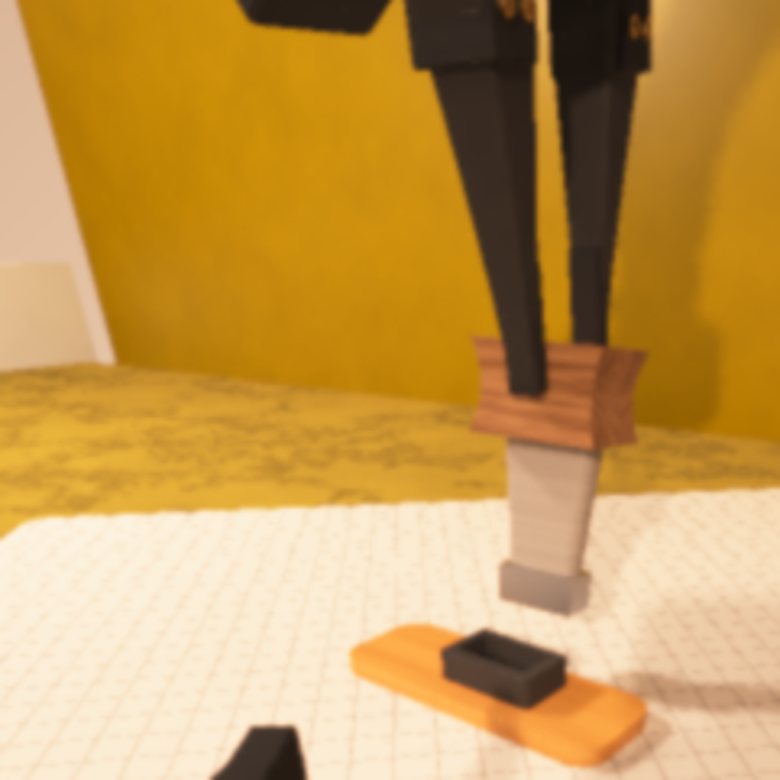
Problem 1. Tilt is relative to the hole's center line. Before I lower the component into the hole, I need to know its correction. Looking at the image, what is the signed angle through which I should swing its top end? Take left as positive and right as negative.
4°
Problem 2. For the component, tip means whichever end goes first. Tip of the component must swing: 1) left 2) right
2
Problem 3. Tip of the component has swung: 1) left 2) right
1
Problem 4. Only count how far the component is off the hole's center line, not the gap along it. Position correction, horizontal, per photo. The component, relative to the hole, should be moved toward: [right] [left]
Left
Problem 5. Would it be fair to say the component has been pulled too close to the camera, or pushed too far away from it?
pushed
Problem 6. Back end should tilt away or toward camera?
toward
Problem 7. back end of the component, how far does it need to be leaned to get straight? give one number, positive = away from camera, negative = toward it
-6°
